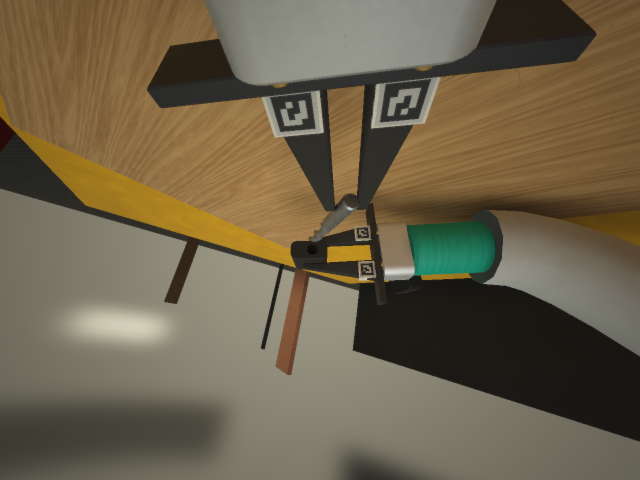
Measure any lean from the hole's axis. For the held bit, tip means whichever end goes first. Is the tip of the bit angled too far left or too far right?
Too far left
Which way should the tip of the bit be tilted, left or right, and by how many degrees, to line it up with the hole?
Right, 13 degrees
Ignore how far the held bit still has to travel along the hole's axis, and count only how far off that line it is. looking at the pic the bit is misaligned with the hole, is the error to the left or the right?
to the right
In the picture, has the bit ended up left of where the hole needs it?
No
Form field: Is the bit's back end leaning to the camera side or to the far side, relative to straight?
The back end leans 11° to the camera side.
